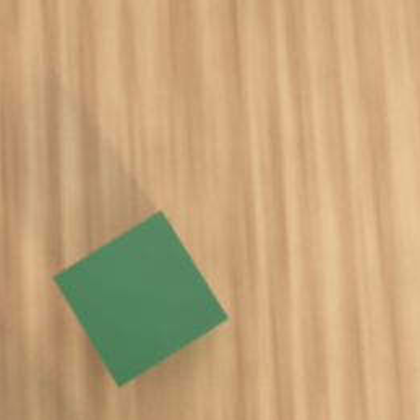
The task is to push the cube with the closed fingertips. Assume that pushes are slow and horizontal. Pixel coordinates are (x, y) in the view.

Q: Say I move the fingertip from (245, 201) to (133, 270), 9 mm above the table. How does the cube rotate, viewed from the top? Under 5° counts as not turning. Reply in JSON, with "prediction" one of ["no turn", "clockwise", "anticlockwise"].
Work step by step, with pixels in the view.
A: In the view, it goes mostly left.
The center of mass is at (144, 297).
The push's line passes above the center of mass.
Pushing left, above the center of mass, turns it counterclockwise.
Answer: {"prediction": "anticlockwise"}
